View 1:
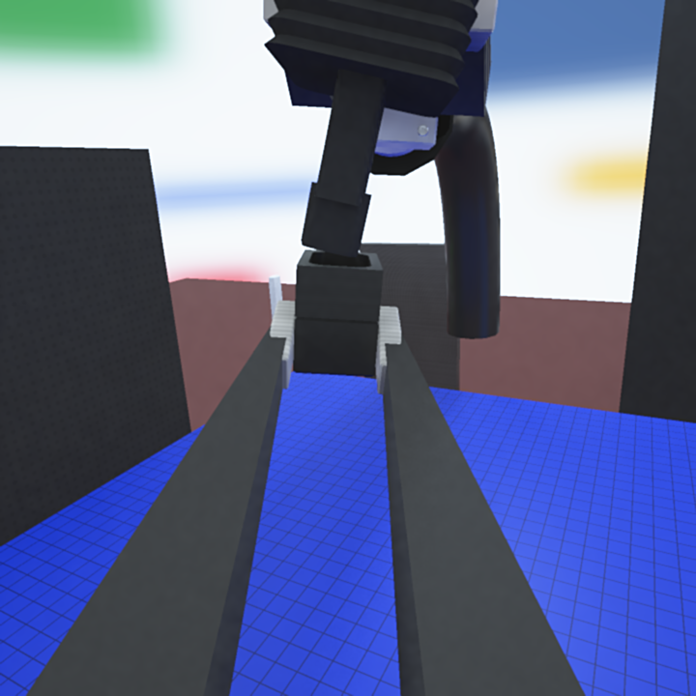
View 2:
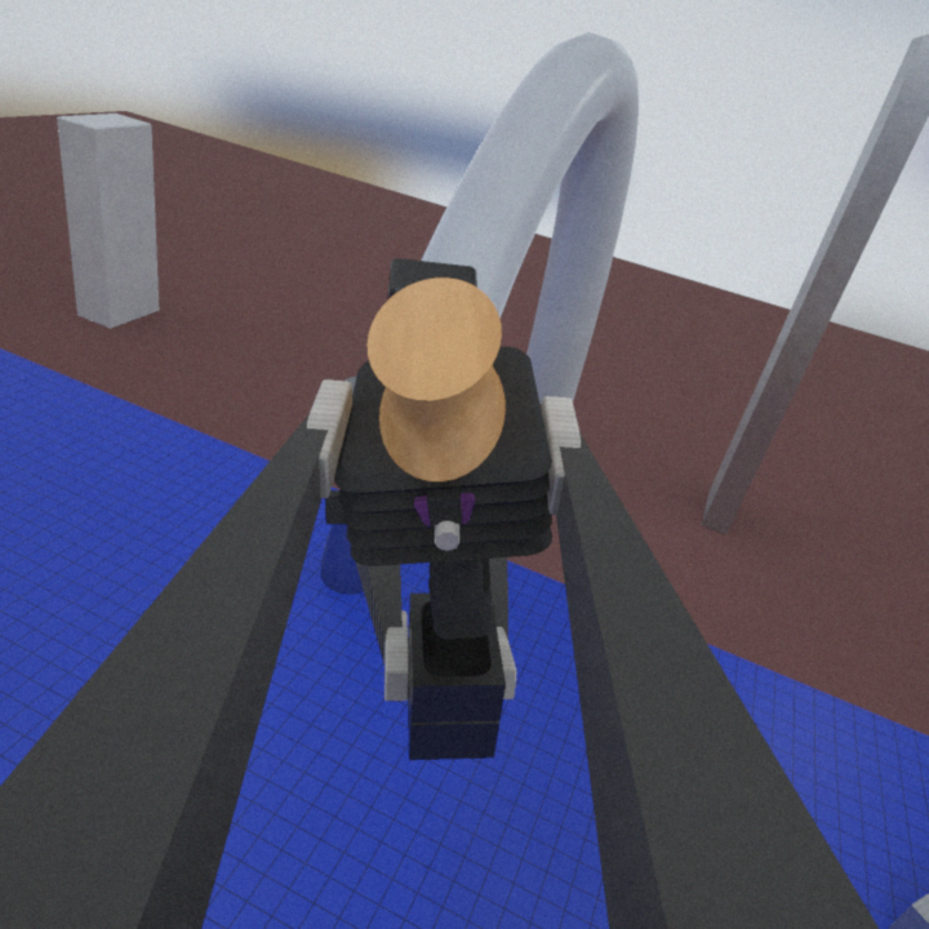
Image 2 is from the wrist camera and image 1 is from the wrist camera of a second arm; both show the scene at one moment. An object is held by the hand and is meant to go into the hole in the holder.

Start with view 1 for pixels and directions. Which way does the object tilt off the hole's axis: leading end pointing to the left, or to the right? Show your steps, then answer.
Leading end at (331, 247)
50 mm back along its center line: (373, 44)
If it were straight, that would be at (342, 39)
The difference has a component of 31.3 px to the right
At about 4.12 px/mm, that's 31.3 / 4.12 = 7.6 mm
Its rear end leans asin(7.6 / 50) = 9° that way, so its leading end points to the left
Answer: Left
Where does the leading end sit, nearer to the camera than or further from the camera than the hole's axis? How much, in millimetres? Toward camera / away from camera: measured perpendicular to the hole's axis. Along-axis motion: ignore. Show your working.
View 1: leading end at (331, 247), hole at (340, 258)
View 2: leading end at (463, 604), hole at (455, 636)
Let g be the gap along the axis, d the offset away from view 1's camera, and s the offset to the right in view 1
s ≈ -2.6 mm
In view 1 it looks 2.8 mm out along the axis: 0.99 g + 0.14 d = 2.8
In view 2 it looks 8.2 mm out along the axis: 0.69 g - 0.72 d - 0.11 s = 8.2
Solving: g = 3.9 mm, d = -7.3 mm
Answer: Nearer, 7.3 mm
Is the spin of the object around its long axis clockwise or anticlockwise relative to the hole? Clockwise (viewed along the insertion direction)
Clockwise
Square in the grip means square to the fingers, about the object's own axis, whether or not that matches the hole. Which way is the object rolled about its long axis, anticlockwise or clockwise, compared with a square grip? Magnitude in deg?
Anticlockwise, 2 deg
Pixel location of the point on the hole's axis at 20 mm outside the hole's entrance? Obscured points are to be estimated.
(344, 185)
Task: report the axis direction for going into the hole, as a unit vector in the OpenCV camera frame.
[-0.06, 0.95, 0.30]
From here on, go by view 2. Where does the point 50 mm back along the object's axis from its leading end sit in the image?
(447, 446)
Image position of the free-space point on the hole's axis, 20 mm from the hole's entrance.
(460, 577)
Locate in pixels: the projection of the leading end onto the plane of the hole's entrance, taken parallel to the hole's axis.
(462, 615)
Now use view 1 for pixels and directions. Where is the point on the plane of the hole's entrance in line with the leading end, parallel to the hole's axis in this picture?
(330, 262)
